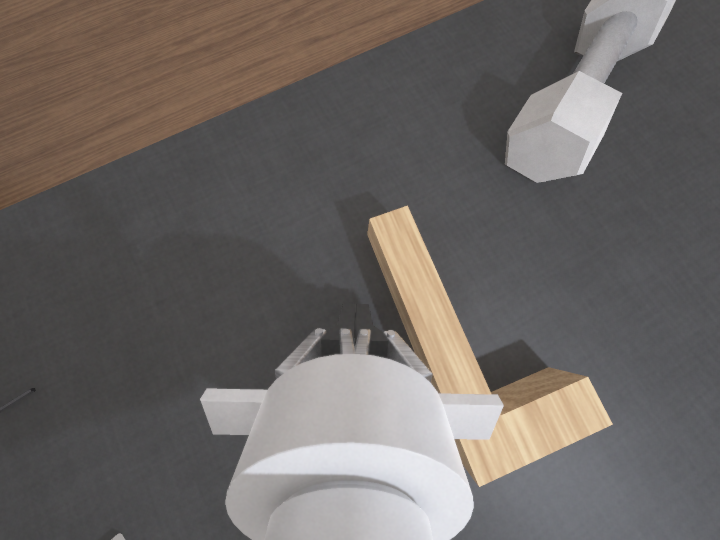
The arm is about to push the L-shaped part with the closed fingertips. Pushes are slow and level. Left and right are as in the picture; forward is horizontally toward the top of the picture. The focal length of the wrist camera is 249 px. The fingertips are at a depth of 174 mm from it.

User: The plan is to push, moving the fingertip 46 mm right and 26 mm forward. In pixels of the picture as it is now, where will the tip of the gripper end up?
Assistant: (419, 279)

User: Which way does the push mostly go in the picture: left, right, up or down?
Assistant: right

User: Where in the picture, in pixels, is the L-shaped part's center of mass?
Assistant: (458, 350)

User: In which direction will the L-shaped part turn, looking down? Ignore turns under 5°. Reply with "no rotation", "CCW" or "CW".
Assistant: CW

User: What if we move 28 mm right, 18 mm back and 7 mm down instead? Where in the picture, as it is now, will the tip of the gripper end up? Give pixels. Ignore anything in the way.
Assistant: (394, 342)

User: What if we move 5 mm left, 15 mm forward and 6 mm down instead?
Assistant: (348, 295)

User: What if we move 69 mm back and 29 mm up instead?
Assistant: (355, 447)

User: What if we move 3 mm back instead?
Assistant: (355, 320)

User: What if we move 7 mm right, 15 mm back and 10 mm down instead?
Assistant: (364, 337)

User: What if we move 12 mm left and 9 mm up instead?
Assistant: (337, 315)
